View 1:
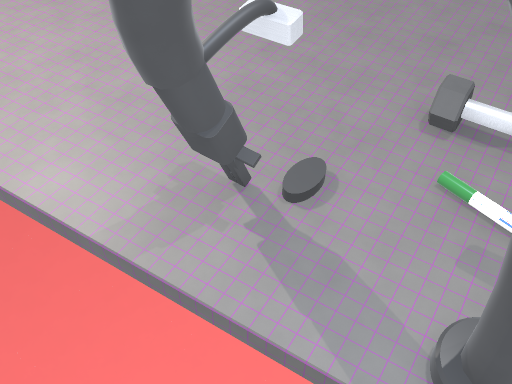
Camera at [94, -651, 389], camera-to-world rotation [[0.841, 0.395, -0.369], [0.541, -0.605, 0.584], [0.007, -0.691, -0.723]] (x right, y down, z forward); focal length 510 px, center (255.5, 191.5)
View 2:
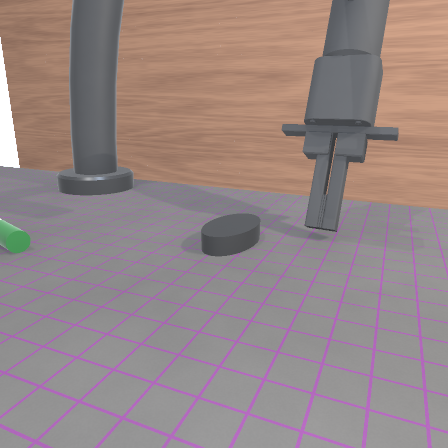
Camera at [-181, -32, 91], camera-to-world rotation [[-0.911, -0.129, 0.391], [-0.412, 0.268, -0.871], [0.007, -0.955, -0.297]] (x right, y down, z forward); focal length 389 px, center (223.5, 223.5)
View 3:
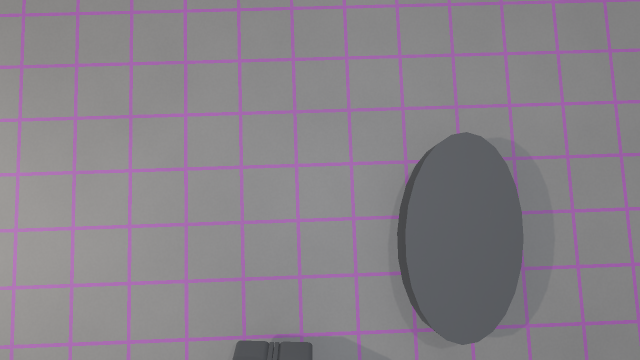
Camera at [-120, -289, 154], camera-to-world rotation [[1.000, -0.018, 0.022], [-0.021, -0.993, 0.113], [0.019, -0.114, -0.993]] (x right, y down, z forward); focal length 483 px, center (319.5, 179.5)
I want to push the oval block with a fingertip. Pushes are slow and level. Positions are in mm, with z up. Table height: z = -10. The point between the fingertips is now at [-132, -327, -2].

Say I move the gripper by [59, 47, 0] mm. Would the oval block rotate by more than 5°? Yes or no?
Yes
